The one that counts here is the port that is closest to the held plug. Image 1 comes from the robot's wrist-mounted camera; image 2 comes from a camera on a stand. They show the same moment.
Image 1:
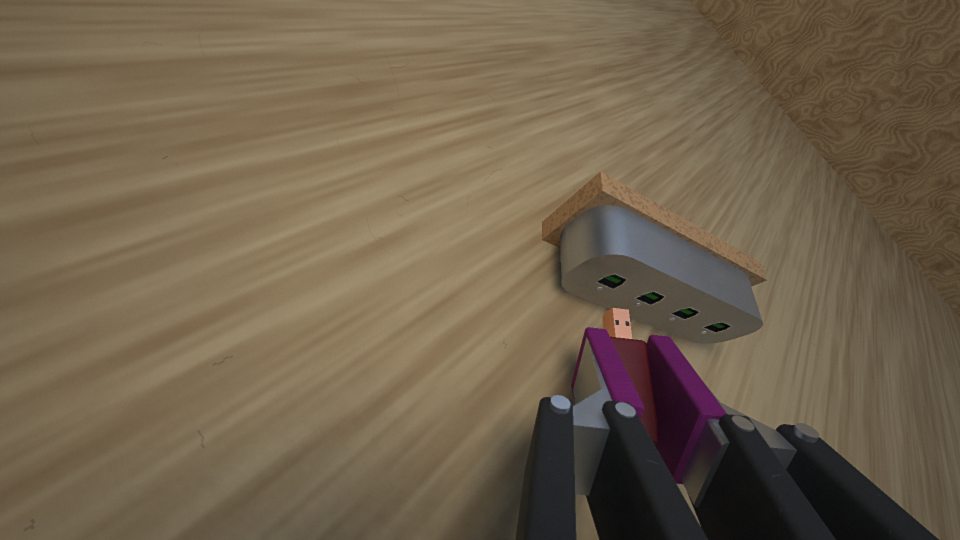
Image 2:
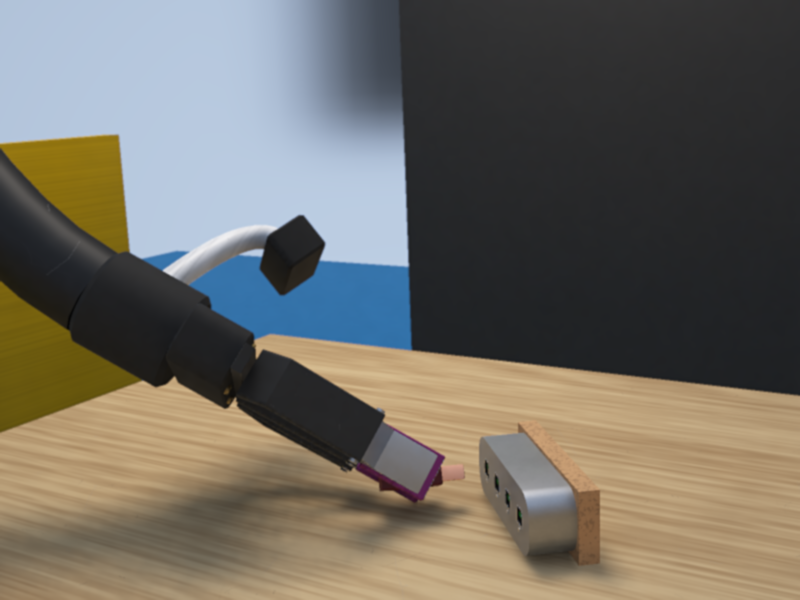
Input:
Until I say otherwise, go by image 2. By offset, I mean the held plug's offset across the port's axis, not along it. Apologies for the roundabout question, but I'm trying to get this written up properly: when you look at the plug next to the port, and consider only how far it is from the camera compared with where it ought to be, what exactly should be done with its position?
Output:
Move it farther from the camera
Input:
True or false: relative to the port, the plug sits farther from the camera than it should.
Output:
False
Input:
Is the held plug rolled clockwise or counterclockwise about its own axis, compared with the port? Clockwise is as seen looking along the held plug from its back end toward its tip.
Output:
Counterclockwise
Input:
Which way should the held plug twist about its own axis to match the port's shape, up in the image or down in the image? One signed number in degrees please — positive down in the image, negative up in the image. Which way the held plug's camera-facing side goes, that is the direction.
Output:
25
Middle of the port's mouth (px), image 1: (612, 281)
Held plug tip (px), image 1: (616, 312)
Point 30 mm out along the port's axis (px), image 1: (620, 358)
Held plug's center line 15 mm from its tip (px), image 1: (621, 353)
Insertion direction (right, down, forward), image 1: [0.09, -0.84, 0.54]
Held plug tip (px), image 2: (462, 471)
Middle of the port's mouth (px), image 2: (486, 468)
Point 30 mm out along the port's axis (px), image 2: (429, 473)
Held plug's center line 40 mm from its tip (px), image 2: (385, 479)
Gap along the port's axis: 12.7 mm
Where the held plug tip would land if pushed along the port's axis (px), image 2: (487, 469)
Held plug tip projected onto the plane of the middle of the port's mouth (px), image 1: (613, 282)
